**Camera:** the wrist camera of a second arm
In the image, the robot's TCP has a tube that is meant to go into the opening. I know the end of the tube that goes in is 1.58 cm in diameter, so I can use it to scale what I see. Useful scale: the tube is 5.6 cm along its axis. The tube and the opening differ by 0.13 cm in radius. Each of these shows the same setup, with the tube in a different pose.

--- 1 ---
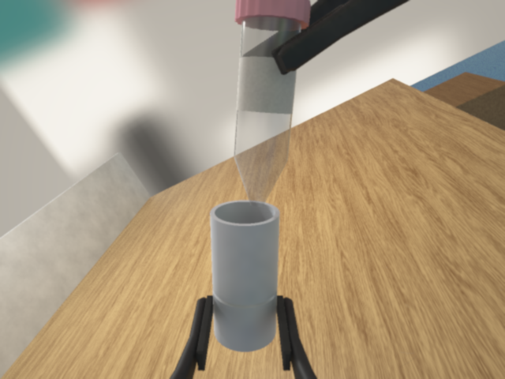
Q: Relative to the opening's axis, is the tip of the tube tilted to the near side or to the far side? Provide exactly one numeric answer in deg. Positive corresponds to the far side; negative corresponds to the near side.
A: -4

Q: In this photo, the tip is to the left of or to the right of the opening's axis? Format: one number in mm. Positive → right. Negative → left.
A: 3.6

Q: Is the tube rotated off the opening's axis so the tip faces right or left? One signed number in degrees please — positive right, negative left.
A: -4

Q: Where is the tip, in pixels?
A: (256, 204)

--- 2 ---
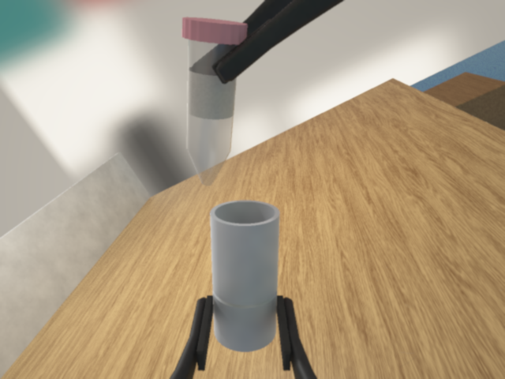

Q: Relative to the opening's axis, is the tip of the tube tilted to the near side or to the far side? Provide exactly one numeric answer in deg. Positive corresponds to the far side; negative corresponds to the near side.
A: 10

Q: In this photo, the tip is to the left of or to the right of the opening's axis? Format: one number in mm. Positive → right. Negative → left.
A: -12.5

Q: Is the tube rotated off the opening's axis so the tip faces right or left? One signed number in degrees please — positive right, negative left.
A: -5

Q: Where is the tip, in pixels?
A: (207, 183)
